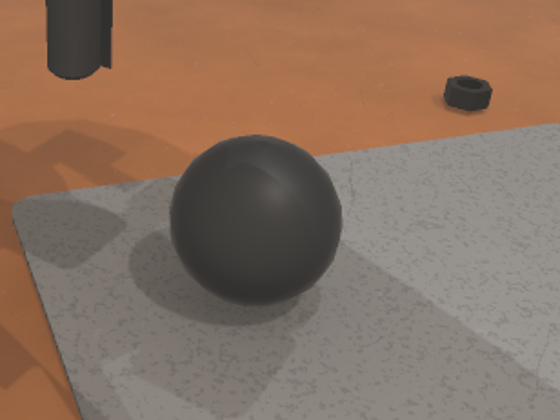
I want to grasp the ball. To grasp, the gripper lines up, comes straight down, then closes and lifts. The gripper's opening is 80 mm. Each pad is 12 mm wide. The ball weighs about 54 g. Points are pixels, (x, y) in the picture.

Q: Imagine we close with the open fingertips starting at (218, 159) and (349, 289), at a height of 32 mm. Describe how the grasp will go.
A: It's held firmly, and lifts cleanly.
